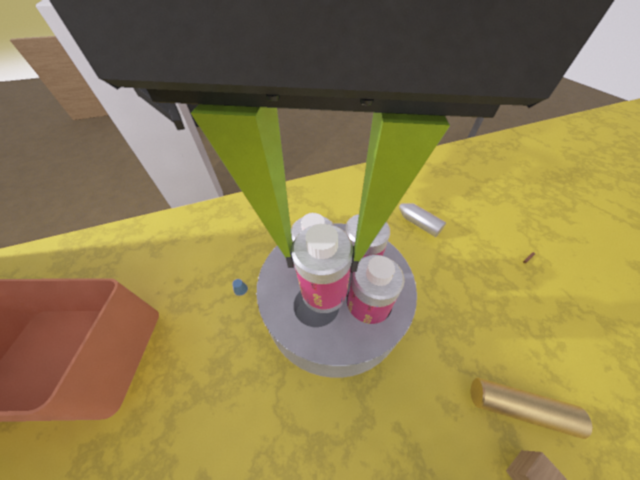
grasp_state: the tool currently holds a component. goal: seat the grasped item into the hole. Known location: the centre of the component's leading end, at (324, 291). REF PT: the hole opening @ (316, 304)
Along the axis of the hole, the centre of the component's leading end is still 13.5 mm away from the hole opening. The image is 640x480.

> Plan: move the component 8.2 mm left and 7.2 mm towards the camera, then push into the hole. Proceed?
Not yet. Tilt the component's top 4° away from the camera, pivoting on its leading end. Then make that move, and push it straight in.
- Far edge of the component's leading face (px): (323, 273)
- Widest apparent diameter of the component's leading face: 41 px
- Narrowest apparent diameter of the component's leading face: 38 px
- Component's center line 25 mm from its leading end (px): (323, 281)
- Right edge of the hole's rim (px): (339, 303)
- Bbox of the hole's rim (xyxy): [293, 284, 339, 327]
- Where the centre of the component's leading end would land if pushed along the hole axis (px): (324, 297)
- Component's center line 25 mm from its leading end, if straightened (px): (324, 279)
